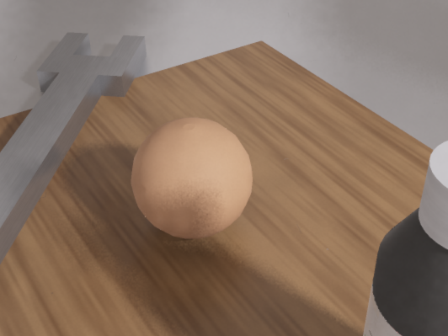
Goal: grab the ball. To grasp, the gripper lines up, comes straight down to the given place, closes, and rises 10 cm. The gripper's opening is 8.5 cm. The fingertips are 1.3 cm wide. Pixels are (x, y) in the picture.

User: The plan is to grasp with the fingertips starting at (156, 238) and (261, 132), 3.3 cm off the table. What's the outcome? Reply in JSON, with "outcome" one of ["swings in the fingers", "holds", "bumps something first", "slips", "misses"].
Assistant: {"outcome": "holds"}
